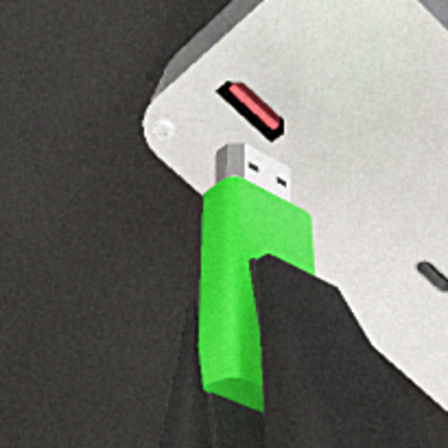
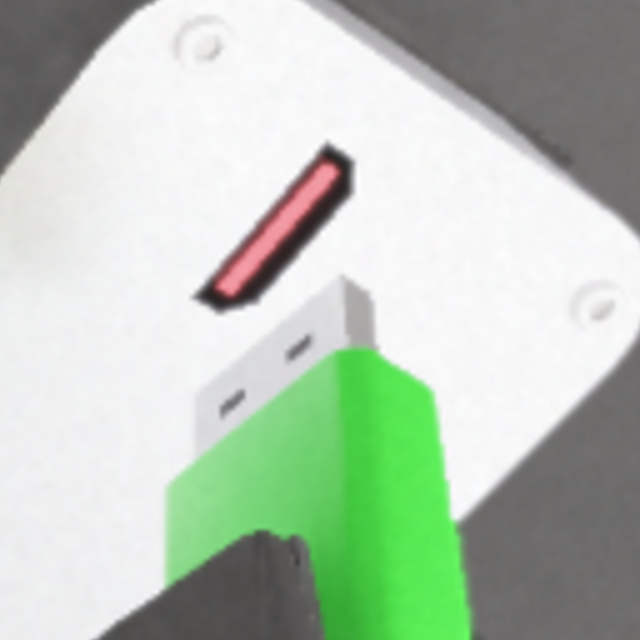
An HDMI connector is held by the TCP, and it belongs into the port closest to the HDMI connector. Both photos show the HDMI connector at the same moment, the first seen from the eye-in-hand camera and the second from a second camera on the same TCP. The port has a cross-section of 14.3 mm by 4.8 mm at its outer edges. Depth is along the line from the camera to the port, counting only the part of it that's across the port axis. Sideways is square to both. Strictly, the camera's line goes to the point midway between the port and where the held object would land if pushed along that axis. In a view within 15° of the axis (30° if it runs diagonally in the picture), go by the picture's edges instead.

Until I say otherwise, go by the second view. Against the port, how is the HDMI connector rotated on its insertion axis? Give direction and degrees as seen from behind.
Anticlockwise 3°

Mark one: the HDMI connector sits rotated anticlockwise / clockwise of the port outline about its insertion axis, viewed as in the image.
anticlockwise

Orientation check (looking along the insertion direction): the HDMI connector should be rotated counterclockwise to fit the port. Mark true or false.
False

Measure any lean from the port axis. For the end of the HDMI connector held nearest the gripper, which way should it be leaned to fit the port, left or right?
right

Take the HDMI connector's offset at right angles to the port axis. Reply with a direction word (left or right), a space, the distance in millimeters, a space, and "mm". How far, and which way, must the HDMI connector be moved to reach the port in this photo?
right 4.1 mm

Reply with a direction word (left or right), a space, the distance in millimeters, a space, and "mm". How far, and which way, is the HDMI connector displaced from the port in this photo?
left 4.1 mm
